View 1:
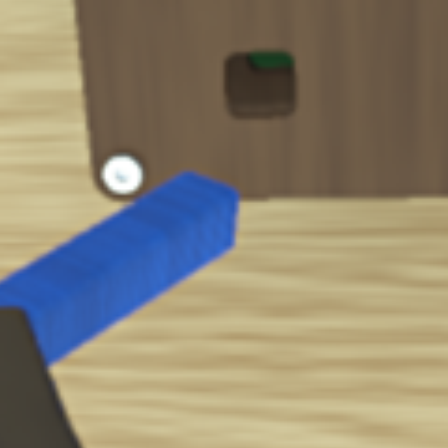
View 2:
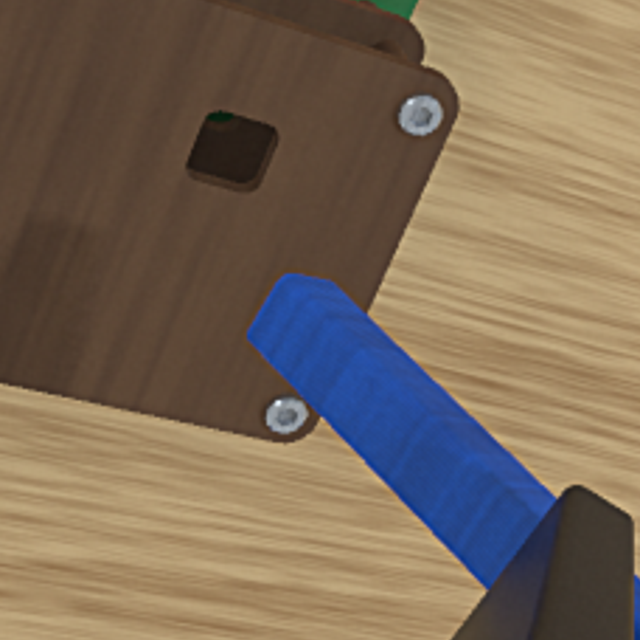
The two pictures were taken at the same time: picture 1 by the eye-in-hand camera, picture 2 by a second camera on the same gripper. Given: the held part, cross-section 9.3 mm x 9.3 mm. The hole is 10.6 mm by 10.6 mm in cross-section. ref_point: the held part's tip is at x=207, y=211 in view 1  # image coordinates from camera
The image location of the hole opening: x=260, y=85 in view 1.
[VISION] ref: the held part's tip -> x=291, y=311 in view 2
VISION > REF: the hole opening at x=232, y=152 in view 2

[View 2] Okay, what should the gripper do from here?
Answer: Tilt the held part's rear end 20 degrees left and 17 degrees towards the camera, pivoting on its tip. Roll it 9 degrees counterclockwise, as seen from its rear end. Move the held part 0.6 mm away from the camera. Then guide it straight in.
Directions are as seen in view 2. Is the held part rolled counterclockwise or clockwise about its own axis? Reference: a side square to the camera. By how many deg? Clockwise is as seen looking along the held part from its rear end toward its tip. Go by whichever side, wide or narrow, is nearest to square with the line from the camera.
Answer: counterclockwise, 23 degrees
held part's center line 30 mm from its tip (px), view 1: x=54, y=305
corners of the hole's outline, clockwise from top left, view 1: x=222, y=52, x=295, y=49, x=297, y=117, x=226, y=120
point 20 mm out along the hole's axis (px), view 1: x=237, y=136
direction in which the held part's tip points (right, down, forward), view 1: [0.72, -0.45, 0.53]
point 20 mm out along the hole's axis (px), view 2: x=256, y=222
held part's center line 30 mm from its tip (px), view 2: x=455, y=475
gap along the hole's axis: 43.3 mm
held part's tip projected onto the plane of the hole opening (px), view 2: x=234, y=147
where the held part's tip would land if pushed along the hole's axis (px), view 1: x=260, y=90
